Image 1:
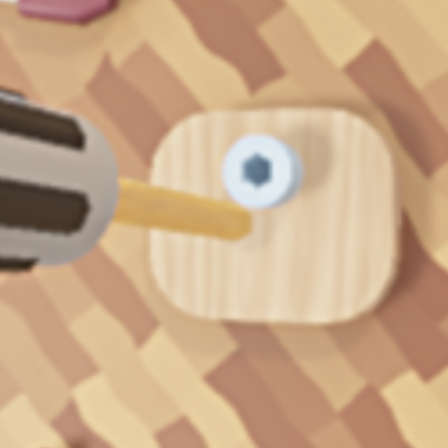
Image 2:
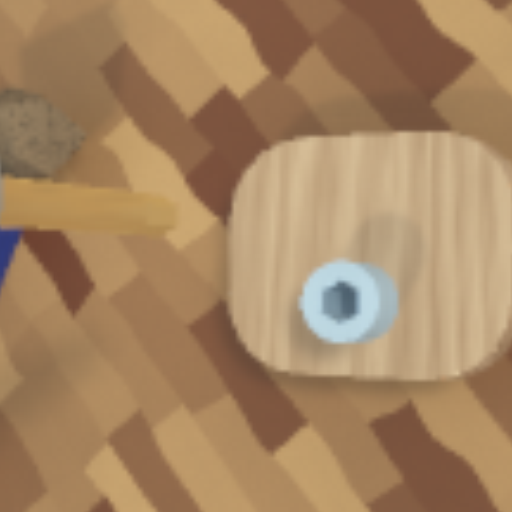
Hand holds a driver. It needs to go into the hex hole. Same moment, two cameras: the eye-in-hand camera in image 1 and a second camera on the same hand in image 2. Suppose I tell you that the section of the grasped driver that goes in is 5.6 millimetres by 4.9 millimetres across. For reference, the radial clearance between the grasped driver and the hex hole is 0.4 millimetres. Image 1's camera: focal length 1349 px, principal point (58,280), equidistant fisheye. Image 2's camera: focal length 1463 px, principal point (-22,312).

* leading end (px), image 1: (237,223)
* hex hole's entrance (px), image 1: (257,170)
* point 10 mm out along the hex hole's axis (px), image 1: (238,166)
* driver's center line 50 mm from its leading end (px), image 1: (66,191)
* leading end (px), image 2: (161,216)
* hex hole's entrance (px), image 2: (339,301)
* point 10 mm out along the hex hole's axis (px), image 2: (311,300)
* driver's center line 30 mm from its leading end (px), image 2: (48,205)
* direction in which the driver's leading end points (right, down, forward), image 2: [0.55, -0.02, 0.84]
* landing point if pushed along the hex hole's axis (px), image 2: (285,232)
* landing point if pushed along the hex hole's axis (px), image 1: (306,232)
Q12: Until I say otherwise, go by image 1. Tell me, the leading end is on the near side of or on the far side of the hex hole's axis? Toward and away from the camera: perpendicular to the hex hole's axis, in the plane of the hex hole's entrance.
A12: near side
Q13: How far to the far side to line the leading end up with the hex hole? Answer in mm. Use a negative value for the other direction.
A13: 11
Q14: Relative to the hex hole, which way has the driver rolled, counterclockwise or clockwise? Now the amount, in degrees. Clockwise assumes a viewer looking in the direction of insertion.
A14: Can't tell exactly from this view: probably between 5.0° clockwise and 23.0° counterclockwise. A closer look or another angle would help.
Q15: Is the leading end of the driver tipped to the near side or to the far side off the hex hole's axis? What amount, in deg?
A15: near side, 4.5°
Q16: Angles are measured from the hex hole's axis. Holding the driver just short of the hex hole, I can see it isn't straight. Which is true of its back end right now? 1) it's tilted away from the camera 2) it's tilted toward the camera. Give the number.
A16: 1
